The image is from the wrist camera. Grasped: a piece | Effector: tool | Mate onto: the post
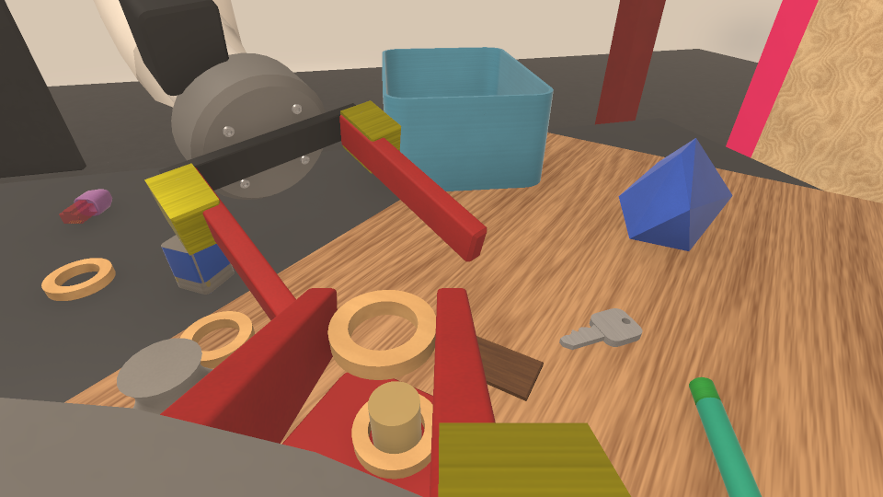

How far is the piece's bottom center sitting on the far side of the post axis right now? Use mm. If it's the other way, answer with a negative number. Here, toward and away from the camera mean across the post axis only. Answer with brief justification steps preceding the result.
Bottom at (384, 338), post at (394, 402)
Gap along the axis ≈ 29.2 mm
Pushed straight on, it lands at (391, 402)
Its miss has a component of 1.0 px farther from the camera
Scale that way ≈ 2.63 px/mm
Offset = 1.0 / 2.63 = 0.4 mm
Answer: 0.4
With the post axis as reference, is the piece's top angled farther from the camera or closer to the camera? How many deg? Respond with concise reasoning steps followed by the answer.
Bottom at (384, 338)
10 mm back along its center line: (381, 311)
If it were straight, that would be at (381, 312)
The difference has a component of 0.1 px farther from the camera
At about 2.49 px/mm, that's 0.1 / 2.49 = 0.0 mm
Its top leans asin(0.0 / 10) = 0° that way
Answer: 0 degrees
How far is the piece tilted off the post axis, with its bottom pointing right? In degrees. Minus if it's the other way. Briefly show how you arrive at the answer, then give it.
Bottom at (384, 338)
10 mm back along its center line: (381, 311)
If it were straight, that would be at (381, 312)
The difference has a component of 0.2 px right
At about 3.72 px/mm, that's 0.2 / 3.72 = 0.1 mm
Its top leans asin(0.1 / 10) = 1° that way, so its bottom points left
Answer: -1
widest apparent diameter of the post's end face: 53 px
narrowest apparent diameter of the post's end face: 44 px
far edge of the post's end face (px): (391, 381)
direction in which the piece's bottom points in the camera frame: [0.00, 0.83, 0.56]
